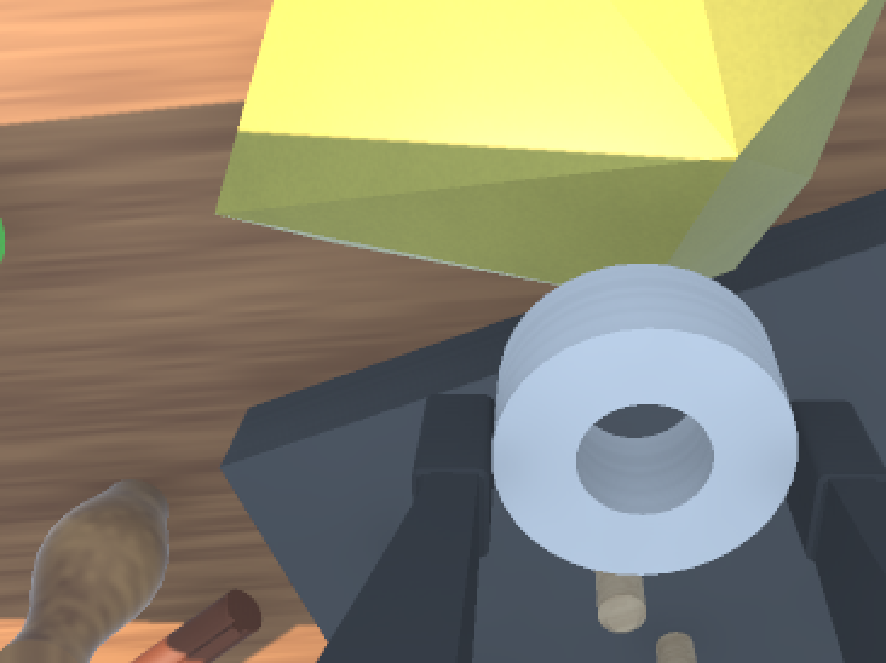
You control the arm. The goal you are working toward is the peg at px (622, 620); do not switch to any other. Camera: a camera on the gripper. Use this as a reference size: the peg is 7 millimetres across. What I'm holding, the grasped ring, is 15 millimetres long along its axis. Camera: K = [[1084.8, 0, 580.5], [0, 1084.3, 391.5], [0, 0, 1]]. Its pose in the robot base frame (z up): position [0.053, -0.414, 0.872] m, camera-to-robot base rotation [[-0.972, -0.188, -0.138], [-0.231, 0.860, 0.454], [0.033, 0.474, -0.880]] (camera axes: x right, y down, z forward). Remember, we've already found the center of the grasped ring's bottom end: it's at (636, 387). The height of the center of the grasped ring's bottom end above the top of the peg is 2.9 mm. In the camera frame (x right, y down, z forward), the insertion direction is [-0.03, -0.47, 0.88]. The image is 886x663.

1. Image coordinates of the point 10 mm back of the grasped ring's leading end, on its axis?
(641, 434)

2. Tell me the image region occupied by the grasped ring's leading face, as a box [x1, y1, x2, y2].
[498, 262, 774, 495]

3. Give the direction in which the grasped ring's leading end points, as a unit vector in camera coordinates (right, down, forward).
[-0.01, -0.55, 0.84]

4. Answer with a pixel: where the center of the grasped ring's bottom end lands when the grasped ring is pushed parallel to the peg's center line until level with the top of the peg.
(635, 376)

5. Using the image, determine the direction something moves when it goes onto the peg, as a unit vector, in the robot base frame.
[0.00, 0.00, -1.00]

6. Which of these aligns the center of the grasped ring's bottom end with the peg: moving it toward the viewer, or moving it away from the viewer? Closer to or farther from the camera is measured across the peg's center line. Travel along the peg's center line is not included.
away

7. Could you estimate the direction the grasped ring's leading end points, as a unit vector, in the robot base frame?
[0.00, -0.09, -1.00]

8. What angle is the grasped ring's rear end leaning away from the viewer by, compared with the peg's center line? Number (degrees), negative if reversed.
+5

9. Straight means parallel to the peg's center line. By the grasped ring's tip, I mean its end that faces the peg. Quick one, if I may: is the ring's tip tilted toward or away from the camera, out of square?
Toward

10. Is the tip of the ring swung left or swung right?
It's swung right.

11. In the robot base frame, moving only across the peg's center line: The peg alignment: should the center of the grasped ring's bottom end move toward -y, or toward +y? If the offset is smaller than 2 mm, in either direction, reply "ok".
+y
